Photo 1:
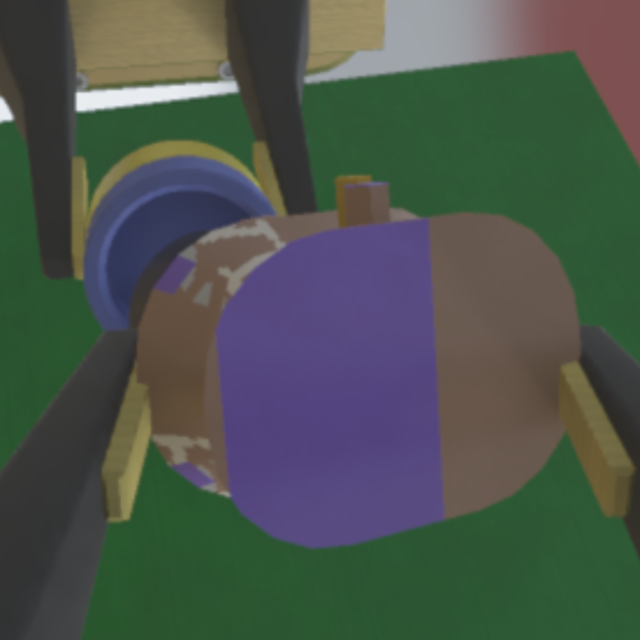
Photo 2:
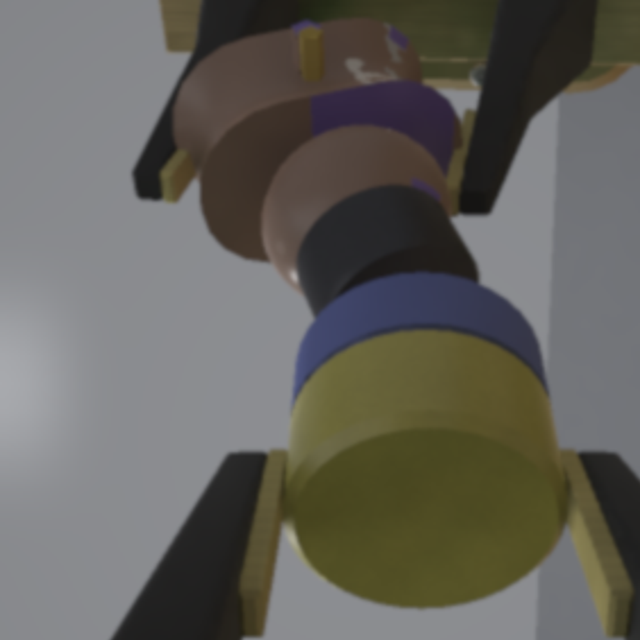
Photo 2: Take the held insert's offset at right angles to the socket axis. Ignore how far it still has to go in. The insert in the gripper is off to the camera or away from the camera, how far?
Away from the camera, 1 mm.
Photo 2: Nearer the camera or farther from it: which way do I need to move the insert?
Nearer the camera.
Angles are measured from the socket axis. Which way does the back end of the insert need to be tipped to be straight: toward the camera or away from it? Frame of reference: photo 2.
The back end needs to be tipped away from the camera.
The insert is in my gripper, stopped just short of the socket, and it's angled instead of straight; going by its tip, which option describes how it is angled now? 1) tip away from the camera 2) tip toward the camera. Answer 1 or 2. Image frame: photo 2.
1
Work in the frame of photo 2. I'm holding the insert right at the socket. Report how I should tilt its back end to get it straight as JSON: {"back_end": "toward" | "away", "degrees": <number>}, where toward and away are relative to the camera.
{"back_end": "away", "degrees": 10}
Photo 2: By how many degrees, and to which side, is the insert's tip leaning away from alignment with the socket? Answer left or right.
19 degrees, right
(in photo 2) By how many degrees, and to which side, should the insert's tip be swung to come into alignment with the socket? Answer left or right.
19 degrees, left
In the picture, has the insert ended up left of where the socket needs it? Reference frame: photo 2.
Yes
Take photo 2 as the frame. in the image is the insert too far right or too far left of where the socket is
too far left
